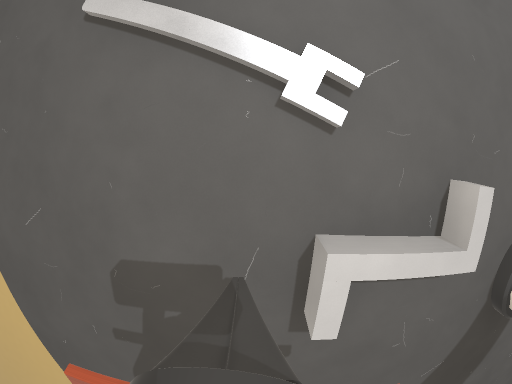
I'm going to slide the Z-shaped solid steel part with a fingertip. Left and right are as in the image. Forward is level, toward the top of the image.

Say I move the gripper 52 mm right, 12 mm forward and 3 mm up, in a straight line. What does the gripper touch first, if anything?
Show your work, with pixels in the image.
Path of the gripper's tip: (238, 285) to (333, 268)
Height above the table: 18 mm to 22 mm
After 40 mm, a finger hits the Z-shaped solid steel part at (321, 294).
Answer: The Z-shaped solid steel part
